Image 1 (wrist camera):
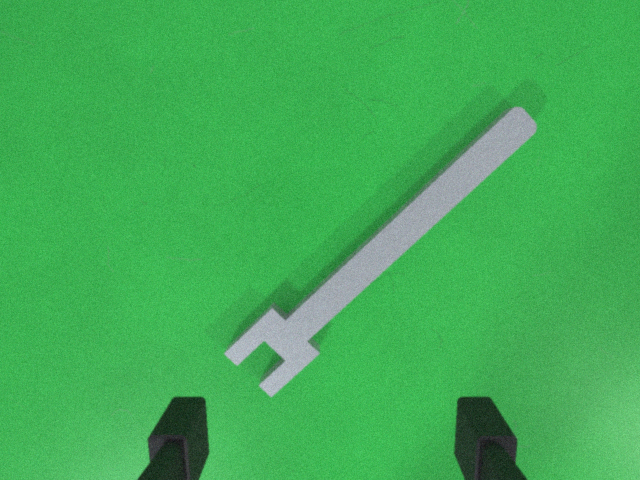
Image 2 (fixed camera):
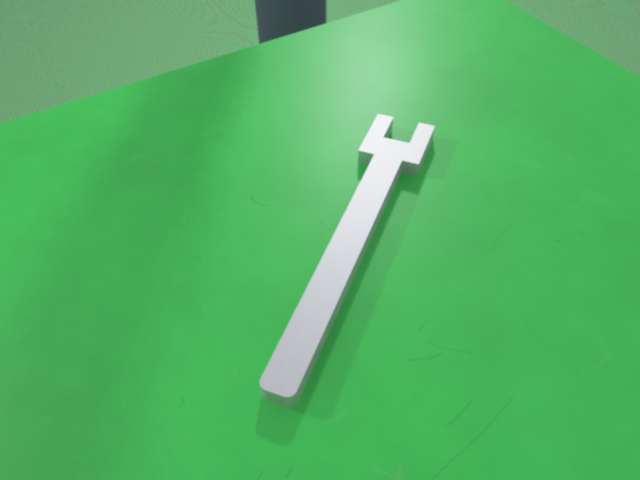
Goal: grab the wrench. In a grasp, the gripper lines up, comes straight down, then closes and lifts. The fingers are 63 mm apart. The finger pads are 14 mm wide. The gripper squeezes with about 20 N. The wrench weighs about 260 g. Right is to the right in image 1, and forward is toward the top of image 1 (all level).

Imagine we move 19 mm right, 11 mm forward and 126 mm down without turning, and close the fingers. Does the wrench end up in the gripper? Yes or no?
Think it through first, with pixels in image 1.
Open fingertips: (305, 261) and (426, 260)
Their height above the table: 3 mm
Way in: clear.
The fingers overlap it by 7 mm from their tips.
Width at the pads: 38 mm
Once gripped, the pads press on it head-on.
Weight: about 260 g
Center of mass: (365, 263), 2 mm horizontally from the middle of where it's gripped
The pads can hold that.
Answer: Yes
